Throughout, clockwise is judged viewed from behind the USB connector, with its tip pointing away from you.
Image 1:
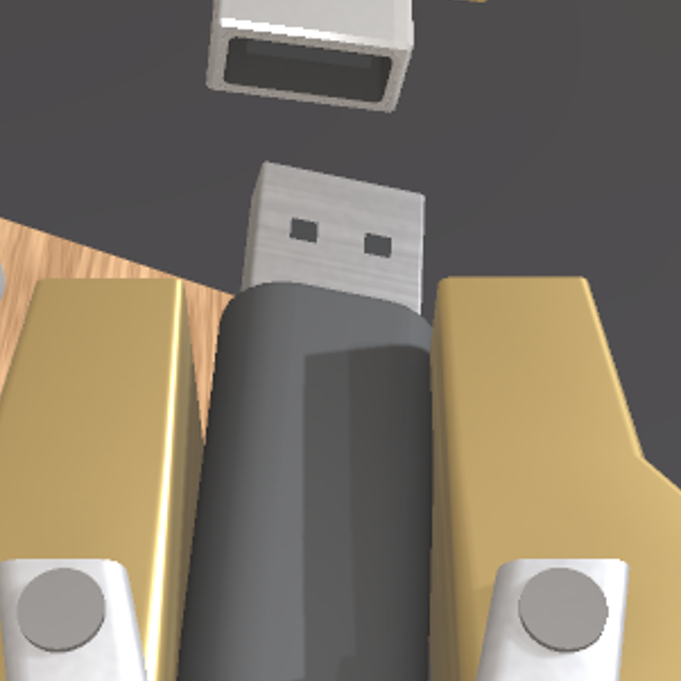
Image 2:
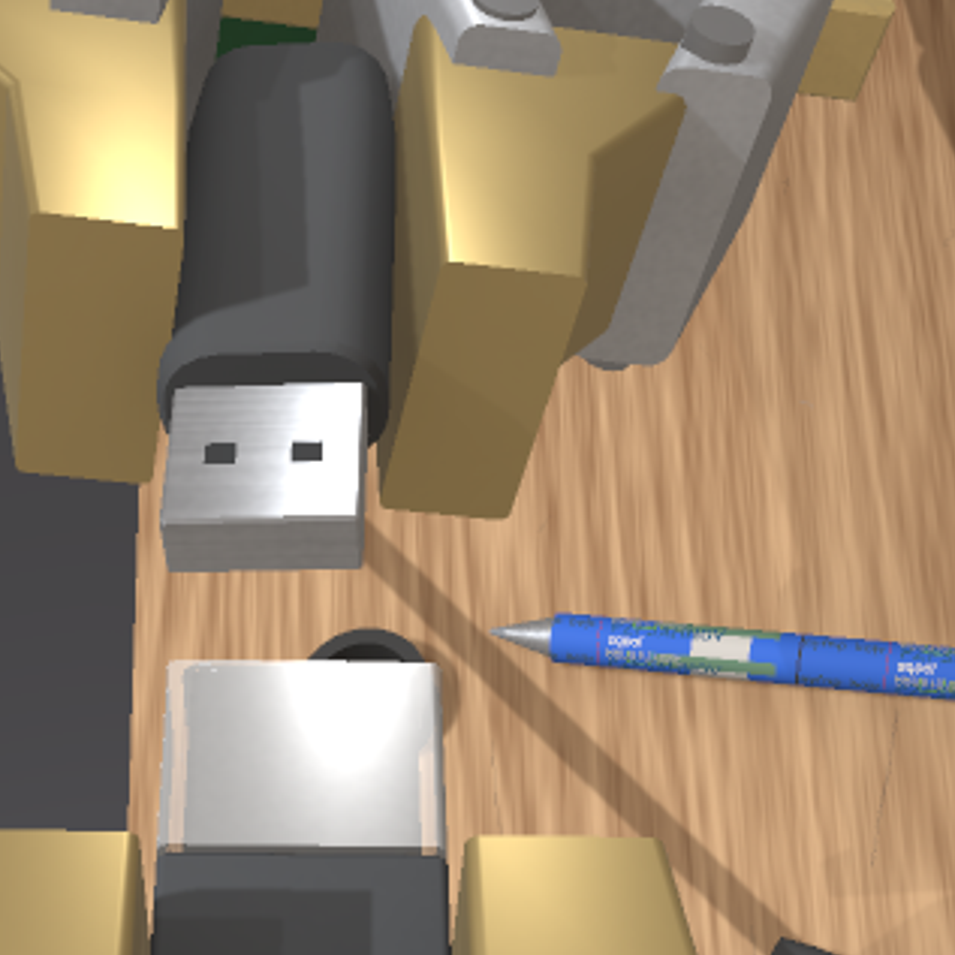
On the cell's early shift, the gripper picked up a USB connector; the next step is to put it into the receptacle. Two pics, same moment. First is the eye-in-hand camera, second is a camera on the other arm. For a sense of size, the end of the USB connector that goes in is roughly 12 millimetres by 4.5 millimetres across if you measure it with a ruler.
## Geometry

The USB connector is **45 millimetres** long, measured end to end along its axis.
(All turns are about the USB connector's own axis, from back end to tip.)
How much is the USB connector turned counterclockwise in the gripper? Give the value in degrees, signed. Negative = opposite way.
-13
